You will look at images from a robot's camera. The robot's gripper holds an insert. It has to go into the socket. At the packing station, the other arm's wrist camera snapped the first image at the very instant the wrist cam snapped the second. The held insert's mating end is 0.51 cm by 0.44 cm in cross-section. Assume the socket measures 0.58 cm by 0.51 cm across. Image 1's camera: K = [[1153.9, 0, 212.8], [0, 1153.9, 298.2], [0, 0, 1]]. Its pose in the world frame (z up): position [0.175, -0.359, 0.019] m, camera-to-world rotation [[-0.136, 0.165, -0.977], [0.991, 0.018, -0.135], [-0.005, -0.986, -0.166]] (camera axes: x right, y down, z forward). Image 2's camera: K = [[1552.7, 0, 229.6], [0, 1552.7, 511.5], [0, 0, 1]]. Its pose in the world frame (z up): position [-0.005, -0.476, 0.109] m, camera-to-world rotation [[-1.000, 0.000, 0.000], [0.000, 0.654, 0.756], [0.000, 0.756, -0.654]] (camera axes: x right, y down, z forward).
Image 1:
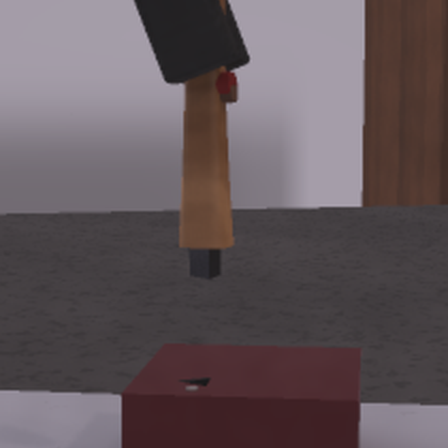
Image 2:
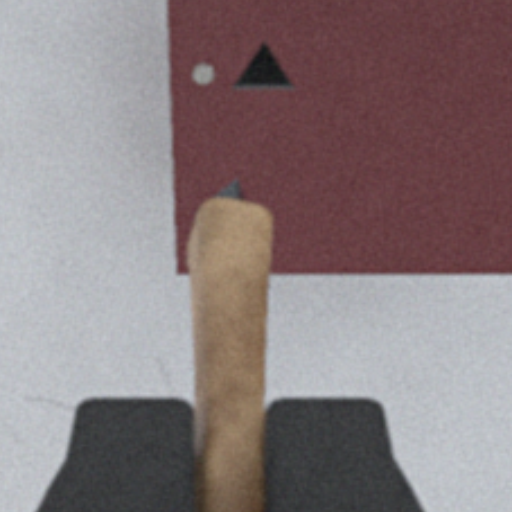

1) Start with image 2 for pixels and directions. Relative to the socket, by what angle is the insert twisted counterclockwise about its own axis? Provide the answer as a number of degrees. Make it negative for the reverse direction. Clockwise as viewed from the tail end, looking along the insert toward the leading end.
-14
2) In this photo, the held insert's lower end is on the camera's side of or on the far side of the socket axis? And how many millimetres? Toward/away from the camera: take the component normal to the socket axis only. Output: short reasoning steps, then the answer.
Image 2: leading end at [229, 201], socket at [263, 72]
Image 1: leading end at [206, 276], socket at [197, 381]
Let g be the gap along the axis, d the offset away from image 2's camera, and s the offset to the right in image 2
s ≈ -3.4 mm
In image 2 it looks 11.5 mm out along the axis: 0.55 g + 0.83 d + 0.02 s = 11.5
In image 1 it looks 16.6 mm out along the axis: 0.97 g - 0.03 d + 0.23 s = 16.6
Solving: g = 18.0 mm, d = 2.0 mm
So: 2.0 mm to the far side
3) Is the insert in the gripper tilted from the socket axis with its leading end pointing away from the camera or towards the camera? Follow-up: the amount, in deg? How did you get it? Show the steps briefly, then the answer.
If it were straight, the insert would be seen about 38° from end-on
It's seen about 38° from end-on
Its tail end leans 38 - 38 = 0°
So: 0 degrees
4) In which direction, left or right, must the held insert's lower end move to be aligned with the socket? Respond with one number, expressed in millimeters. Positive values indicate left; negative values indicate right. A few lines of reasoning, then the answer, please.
Leading end at [229, 201], socket at [263, 72]
Gap along the axis ≈ 18.0 mm
Pushed straight in, it lands at [229, 90]
Its miss has a component of 34.1 px left
Scale that way ≈ 9.92 px/mm
Offset = 34.1 / 9.92 = 3.4 mm
So: -3.4
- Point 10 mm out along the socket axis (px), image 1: [197, 321]
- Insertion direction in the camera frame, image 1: [0.01, 0.99, 0.17]
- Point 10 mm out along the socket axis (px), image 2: [265, 132]
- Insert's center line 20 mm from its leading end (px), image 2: [229, 347]
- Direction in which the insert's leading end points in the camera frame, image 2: [0.00, -0.76, 0.65]
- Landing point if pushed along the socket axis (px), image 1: [207, 386]
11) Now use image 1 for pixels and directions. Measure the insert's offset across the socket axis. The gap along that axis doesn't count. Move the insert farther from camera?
Yes
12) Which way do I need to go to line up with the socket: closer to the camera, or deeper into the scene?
Deeper into the scene.
